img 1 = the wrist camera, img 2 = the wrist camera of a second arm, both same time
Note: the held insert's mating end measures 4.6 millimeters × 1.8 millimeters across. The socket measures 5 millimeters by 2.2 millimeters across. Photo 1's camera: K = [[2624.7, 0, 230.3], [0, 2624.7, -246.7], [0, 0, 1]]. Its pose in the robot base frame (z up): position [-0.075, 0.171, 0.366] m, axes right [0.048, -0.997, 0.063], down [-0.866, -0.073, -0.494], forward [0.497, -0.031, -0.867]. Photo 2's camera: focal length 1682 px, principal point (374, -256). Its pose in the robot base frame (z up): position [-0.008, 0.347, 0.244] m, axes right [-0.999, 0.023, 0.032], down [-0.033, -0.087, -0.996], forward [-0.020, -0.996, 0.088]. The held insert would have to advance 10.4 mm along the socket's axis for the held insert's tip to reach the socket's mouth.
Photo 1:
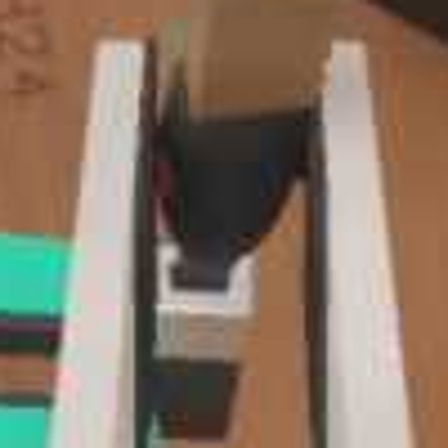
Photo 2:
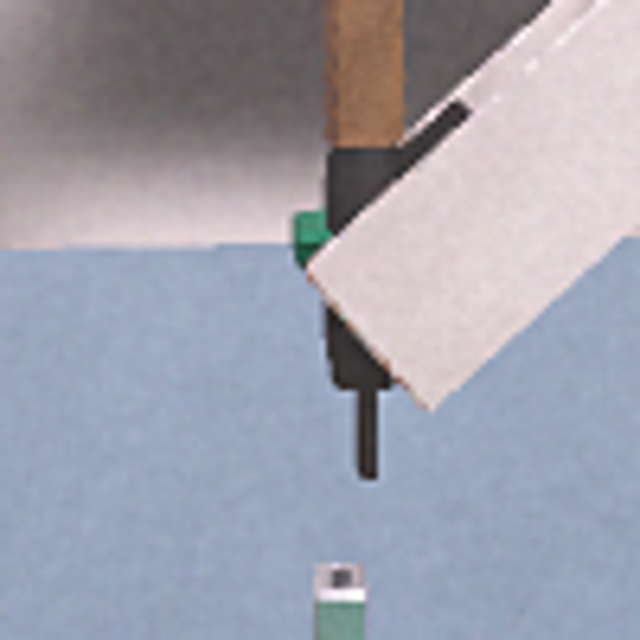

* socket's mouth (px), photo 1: (200, 277)
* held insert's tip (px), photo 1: (208, 263)
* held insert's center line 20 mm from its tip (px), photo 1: (229, 152)
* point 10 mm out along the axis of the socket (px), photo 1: (207, 228)
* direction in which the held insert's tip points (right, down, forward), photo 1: [-0.08, 0.53, 0.85]
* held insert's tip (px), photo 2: (366, 474)
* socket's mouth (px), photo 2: (340, 577)
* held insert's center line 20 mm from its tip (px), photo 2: (365, 279)
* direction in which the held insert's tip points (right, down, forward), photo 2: [0.01, 1.00, -0.10]
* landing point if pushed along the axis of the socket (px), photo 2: (367, 576)
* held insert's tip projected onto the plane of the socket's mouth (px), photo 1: (200, 313)

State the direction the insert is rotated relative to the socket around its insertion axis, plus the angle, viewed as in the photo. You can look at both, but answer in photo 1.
counterclockwise, 12°

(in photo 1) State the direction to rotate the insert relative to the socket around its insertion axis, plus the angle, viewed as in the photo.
clockwise, 12°

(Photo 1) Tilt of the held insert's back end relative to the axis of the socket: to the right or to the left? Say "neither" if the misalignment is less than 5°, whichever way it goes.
neither

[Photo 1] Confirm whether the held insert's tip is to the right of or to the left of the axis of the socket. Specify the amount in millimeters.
right, 0.4 mm

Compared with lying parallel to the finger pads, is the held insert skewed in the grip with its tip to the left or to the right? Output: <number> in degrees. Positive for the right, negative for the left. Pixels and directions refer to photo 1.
-4

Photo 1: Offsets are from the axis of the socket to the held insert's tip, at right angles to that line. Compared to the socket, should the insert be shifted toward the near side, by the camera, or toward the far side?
Toward the far side, 2.8 mm.

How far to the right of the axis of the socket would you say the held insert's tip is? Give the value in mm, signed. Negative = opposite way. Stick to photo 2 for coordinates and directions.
2.9

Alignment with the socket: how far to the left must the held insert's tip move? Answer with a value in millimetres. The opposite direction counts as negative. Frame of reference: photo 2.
2.9
